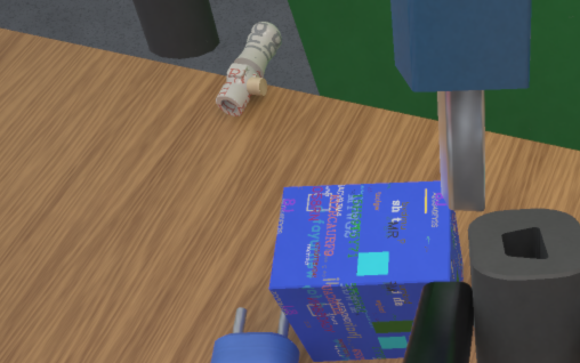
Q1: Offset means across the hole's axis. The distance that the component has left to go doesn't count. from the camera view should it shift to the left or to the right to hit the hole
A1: to the right
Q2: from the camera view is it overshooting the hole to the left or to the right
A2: to the left
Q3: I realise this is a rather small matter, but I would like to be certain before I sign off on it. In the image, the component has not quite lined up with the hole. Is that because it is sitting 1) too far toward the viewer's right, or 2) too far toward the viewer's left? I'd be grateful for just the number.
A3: 2
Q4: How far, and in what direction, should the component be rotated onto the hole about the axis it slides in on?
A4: 10 degrees clockwise
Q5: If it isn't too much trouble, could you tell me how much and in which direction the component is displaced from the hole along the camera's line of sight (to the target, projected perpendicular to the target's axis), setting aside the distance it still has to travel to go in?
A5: 16 mm away from the camera
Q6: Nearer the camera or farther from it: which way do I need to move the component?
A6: Nearer the camera.
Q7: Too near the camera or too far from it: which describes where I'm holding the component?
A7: Too far from it.
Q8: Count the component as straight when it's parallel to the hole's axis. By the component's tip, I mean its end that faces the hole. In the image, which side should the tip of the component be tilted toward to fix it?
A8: Right
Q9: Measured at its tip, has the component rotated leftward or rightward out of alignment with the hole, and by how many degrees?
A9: Leftward, 2°
